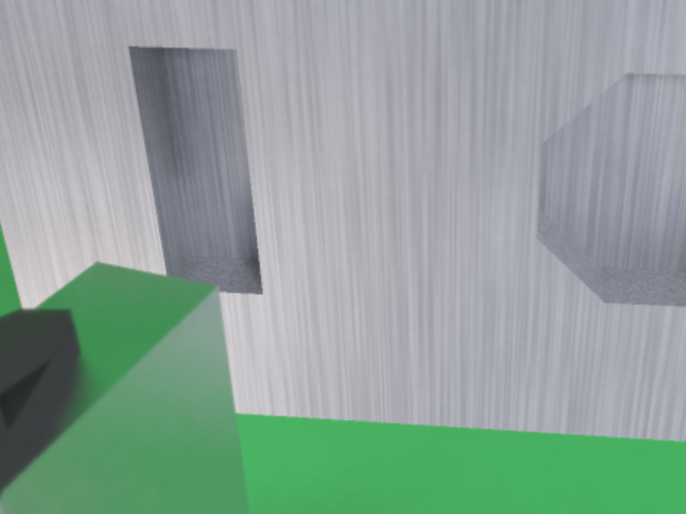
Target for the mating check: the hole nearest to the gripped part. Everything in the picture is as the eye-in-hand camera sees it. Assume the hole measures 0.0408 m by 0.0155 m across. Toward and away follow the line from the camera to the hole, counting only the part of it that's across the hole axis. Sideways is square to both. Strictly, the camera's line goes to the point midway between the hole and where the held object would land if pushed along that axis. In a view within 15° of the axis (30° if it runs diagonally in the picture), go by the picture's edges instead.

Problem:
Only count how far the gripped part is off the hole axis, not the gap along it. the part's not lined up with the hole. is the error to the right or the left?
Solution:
to the right
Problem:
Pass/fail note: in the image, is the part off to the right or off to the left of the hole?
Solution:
Off to the right
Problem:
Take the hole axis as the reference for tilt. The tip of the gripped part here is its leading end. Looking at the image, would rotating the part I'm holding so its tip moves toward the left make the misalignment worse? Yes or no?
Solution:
No
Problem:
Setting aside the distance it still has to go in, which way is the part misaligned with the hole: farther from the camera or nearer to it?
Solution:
Farther
